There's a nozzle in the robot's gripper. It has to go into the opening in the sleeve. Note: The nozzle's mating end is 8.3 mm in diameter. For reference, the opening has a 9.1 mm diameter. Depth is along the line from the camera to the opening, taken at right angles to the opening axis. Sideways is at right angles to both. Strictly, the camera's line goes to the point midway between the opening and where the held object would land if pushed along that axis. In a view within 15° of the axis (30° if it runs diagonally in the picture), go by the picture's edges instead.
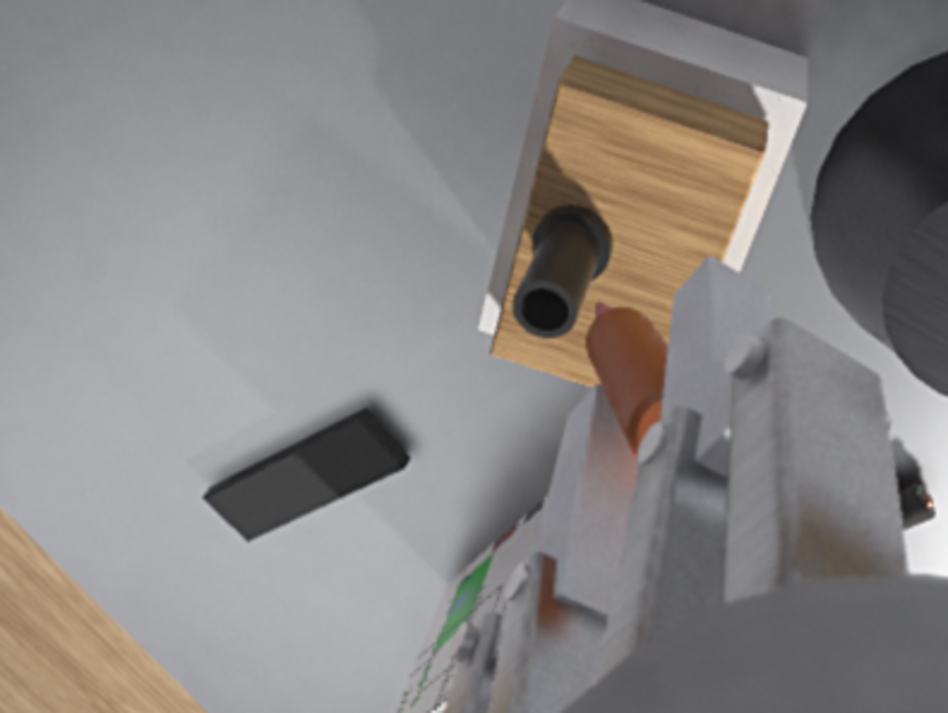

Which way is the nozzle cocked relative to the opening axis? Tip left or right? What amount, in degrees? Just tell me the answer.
Left, 11 degrees
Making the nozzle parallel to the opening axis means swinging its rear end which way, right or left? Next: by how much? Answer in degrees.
Left, 11 degrees
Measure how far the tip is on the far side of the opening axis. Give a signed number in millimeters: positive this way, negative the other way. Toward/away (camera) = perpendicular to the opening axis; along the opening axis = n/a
-6
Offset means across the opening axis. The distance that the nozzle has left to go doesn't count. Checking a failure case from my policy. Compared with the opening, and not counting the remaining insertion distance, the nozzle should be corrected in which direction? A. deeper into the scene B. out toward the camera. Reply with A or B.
A
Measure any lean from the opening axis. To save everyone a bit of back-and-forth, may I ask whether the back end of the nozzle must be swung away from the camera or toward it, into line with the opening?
Away
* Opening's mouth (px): [544, 310]
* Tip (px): [599, 305]
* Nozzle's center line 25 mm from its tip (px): [622, 343]
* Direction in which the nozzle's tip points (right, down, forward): [-0.20, -0.26, 0.94]
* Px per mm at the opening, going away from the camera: 4.6
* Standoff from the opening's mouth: 2 mm
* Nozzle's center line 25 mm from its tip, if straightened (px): [572, 386]
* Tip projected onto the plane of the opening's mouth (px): [601, 299]
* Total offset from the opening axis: 11 mm
